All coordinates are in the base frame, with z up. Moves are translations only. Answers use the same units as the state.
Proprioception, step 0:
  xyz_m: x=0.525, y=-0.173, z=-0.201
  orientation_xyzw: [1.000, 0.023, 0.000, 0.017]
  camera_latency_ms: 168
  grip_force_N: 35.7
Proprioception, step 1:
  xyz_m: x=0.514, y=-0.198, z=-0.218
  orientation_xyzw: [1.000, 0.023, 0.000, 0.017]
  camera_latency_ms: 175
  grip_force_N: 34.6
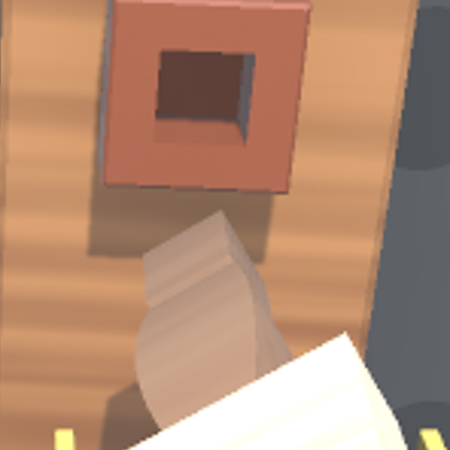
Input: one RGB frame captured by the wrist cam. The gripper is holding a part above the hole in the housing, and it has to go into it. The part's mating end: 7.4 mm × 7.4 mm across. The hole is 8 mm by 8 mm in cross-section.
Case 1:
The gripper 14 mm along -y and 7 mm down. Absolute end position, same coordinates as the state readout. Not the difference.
x=0.514, y=-0.212, z=-0.225
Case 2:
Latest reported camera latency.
175 ms
